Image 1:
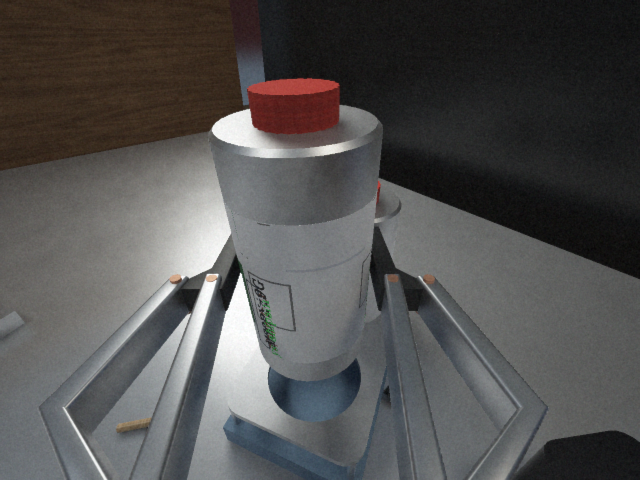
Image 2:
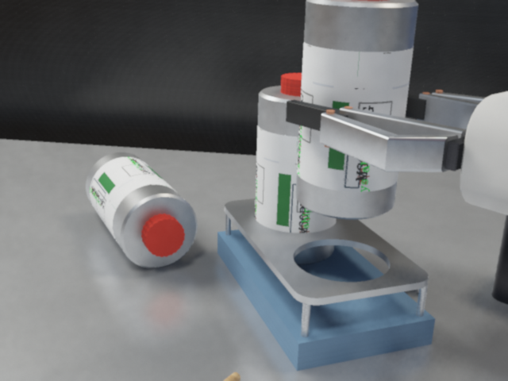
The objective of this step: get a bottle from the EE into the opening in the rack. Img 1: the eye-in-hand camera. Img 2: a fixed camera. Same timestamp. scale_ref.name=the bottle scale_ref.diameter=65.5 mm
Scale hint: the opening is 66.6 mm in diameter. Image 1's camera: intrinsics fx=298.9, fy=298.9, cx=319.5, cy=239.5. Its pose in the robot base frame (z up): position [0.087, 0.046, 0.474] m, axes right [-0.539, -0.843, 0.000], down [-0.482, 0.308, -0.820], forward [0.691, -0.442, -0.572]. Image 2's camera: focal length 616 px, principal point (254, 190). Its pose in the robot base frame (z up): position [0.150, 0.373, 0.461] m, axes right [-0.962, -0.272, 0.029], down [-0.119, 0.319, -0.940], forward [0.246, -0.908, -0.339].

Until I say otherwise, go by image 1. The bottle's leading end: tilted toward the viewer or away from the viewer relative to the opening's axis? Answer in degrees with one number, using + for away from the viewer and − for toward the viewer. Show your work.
If it were straight, the bottle would be seen about 38° from end-on
It's seen about 37° from end-on
Its top leans 38 - 37 = 1° toward the viewer, so its leading end points away from the viewer
So: 1
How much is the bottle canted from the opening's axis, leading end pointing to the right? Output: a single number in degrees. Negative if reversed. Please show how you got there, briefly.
Leading end at (311, 332)
50 mm back along its center line: (306, 274)
If it were straight, that would be at (309, 273)
The difference has a component of 2.5 px to the left
At about 1.86 px/mm, that's 2.5 / 1.86 = 1.3 mm
Its top leans asin(1.3 / 50) = 1° that way, so its leading end points to the right
So: 1
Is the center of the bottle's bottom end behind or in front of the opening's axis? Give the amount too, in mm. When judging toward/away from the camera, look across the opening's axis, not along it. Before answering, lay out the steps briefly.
Image 1: leading end at (311, 332), opening at (314, 372)
Image 2: leading end at (344, 200), opening at (341, 259)
Let g be the gap along the axis, d the offset away from image 1's camera, and s the offset to the right in image 1
s ≈ -1.7 mm
In image 1 it looks 22.9 mm out along the axis: 0.52 g + 0.85 d + 0.01 s = 22.9
In image 2 it looks 39.0 mm out along the axis: 0.9 g + 0.26 d + 0.35 s = 39.0
Solving: g = 44.0 mm, d = 0.1 mm
So: 0.1 mm behind
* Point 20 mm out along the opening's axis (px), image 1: (314, 355)
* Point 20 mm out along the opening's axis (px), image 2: (343, 232)
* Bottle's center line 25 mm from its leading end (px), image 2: (347, 165)
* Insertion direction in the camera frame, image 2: [-0.03, 0.94, 0.34]
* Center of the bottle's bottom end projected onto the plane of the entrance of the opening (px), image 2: (339, 259)
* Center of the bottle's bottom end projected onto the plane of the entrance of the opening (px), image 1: (312, 372)
